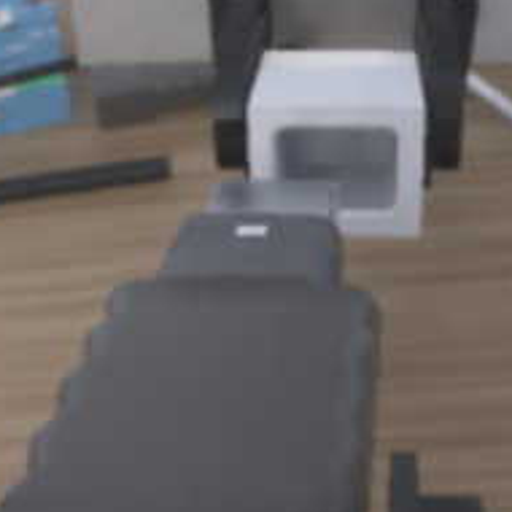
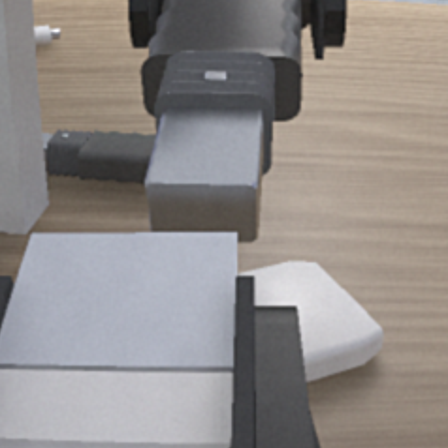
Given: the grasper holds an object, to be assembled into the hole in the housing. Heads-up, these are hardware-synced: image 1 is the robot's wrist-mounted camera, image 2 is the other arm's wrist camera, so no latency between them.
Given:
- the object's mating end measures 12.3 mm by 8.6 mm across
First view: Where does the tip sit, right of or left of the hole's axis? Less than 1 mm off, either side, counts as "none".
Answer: left

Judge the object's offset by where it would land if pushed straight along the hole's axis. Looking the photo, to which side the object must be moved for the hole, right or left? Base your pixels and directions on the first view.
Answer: Right

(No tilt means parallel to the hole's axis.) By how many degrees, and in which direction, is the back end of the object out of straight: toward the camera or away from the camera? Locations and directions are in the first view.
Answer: 2°, toward the camera

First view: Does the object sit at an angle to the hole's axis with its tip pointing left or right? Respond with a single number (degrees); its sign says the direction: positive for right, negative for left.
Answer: 3

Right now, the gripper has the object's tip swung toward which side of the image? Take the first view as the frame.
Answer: Right
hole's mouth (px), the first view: (336, 172)
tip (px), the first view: (279, 216)
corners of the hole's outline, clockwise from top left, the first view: (274, 130), (398, 131), (396, 213), (276, 212)
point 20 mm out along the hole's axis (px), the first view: (332, 247)
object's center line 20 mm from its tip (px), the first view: (253, 302)
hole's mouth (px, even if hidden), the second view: (140, 294)
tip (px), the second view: (202, 213)
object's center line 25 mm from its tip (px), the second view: (220, 96)
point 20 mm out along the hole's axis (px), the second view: (158, 177)
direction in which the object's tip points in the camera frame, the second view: [-0.05, 0.69, -0.72]
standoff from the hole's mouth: 12.8 mm
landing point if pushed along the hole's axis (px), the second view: (196, 293)
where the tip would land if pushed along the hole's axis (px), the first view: (286, 171)

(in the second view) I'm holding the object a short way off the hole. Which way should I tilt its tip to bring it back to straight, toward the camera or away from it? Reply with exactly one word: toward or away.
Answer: toward

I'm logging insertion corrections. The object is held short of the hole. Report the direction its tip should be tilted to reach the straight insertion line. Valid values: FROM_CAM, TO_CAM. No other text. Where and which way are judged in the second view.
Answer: TO_CAM
